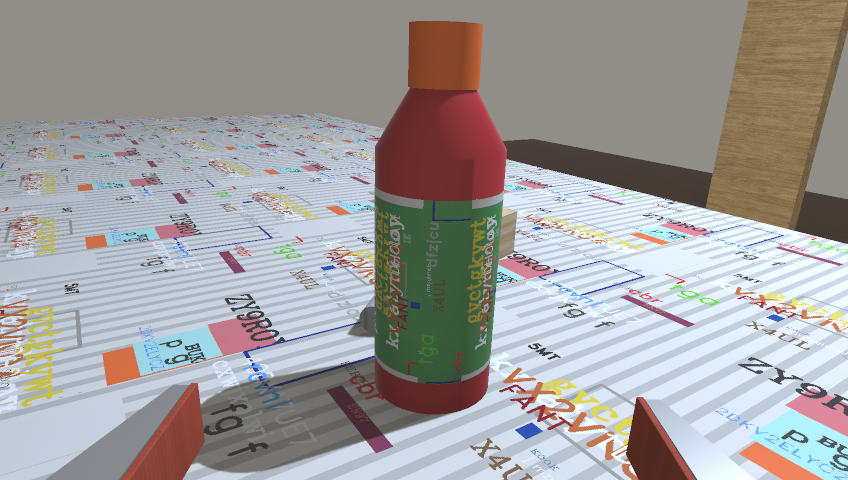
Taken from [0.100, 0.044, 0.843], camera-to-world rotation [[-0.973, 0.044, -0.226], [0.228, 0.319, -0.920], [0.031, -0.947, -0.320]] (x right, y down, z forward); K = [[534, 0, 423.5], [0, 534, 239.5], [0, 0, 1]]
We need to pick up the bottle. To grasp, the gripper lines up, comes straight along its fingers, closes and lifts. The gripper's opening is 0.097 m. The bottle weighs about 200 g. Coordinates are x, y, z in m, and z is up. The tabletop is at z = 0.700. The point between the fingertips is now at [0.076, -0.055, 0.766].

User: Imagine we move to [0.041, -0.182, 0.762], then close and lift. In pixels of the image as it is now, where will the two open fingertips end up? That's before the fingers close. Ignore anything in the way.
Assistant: [326, 239] and [536, 246]

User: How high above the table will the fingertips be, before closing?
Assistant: 0.062 m

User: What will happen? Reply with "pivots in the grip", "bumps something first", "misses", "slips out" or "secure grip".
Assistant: secure grip

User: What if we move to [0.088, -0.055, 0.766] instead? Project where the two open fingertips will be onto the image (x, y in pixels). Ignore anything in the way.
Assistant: [147, 418] and [585, 431]

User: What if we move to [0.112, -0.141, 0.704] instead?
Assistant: [155, 419] and [399, 427]

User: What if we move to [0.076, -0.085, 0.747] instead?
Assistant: [224, 404] and [560, 414]

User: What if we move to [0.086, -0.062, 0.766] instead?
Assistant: [163, 398] and [577, 411]
